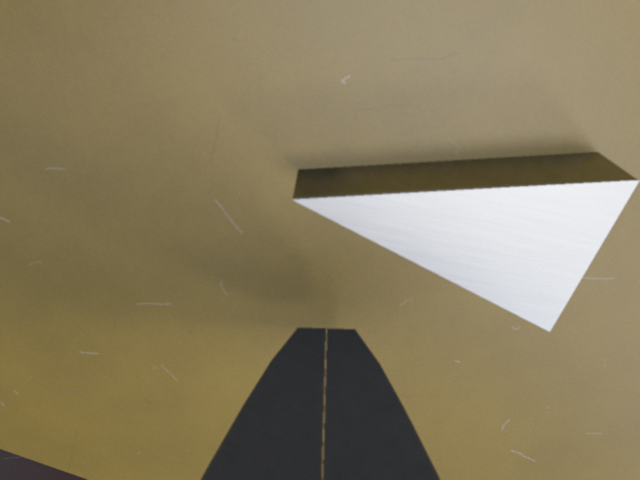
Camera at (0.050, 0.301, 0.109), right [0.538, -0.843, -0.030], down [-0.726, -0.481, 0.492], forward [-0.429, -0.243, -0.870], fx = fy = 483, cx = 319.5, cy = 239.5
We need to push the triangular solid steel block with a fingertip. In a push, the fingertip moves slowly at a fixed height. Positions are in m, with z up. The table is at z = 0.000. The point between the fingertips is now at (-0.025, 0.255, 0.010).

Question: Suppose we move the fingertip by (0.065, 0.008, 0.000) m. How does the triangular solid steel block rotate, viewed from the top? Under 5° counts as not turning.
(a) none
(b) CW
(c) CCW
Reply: b

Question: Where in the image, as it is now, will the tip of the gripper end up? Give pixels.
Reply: (466, 124)

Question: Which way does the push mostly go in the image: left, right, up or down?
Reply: up

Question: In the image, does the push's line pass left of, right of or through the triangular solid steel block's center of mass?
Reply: Left of it
